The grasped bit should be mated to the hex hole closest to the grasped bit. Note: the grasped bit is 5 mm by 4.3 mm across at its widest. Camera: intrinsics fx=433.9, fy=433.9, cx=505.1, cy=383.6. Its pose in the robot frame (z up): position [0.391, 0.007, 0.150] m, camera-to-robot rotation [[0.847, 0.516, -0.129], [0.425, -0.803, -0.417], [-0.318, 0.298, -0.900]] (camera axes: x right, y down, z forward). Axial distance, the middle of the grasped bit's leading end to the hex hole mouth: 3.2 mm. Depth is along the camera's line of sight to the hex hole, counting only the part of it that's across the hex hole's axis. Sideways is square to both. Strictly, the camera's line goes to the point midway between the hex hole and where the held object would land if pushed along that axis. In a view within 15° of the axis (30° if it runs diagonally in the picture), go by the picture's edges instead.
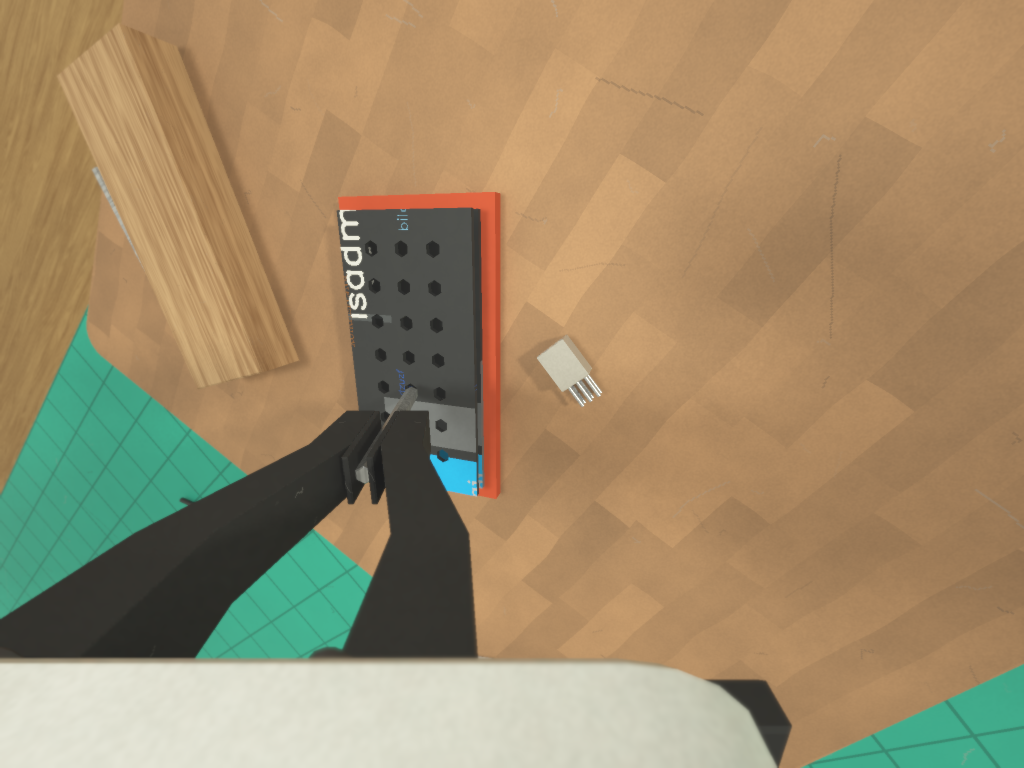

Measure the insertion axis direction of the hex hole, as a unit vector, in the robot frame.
[0.00, 0.00, -1.00]
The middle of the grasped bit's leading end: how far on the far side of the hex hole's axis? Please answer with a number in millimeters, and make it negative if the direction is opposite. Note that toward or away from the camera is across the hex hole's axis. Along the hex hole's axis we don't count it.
-2
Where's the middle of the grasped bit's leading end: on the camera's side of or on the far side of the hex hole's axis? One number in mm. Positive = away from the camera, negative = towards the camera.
-2
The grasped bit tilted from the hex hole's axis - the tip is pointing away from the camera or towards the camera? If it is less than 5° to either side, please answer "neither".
Away
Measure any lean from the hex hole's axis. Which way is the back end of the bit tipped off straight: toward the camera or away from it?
The back end is tipped toward the camera.
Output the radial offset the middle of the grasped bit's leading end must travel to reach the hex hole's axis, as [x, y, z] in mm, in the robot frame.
[-1.9, -1.5, 0.0]
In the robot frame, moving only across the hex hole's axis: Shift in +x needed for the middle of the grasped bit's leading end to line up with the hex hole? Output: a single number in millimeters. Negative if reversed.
-2
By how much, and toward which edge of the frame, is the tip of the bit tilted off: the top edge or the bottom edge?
11.0° toward the top edge
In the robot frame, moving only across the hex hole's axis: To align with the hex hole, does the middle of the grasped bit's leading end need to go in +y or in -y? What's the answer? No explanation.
-y
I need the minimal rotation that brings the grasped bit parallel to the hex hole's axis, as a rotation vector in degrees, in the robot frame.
[7, -17, 0]
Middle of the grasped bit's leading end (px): (411, 392)
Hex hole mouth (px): (410, 390)
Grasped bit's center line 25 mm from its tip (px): (395, 420)
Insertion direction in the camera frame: [0.32, -0.30, 0.90]
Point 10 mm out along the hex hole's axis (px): (396, 399)
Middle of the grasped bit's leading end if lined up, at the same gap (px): (406, 393)
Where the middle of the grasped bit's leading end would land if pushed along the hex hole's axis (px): (416, 389)
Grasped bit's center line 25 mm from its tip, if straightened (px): (372, 417)
